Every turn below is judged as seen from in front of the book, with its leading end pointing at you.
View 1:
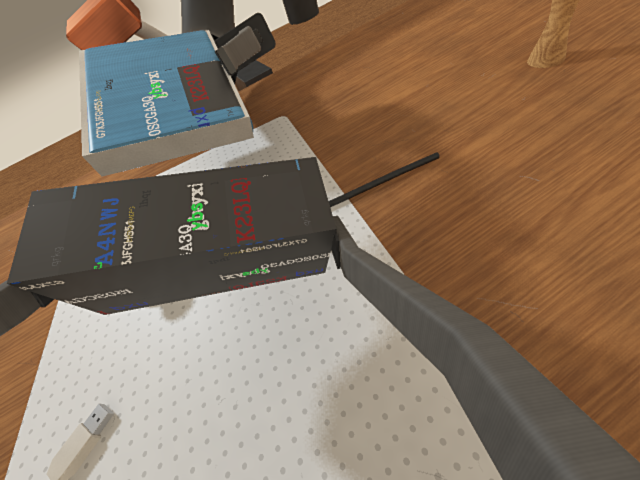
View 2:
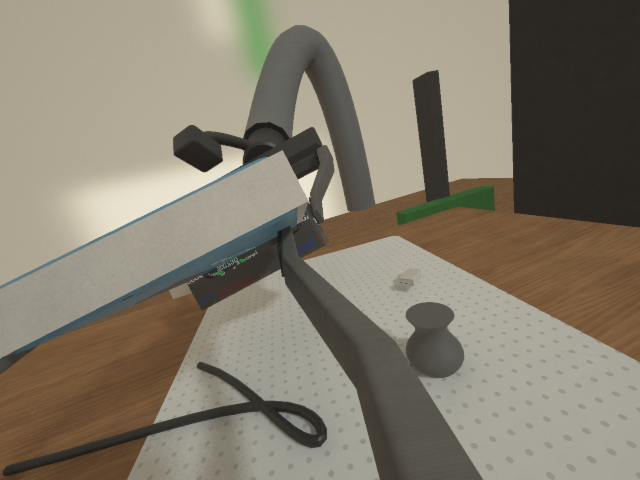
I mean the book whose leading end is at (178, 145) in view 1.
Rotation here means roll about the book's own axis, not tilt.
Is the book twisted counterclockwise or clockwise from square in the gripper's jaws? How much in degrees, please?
20° clockwise

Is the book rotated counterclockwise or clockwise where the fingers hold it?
Clockwise
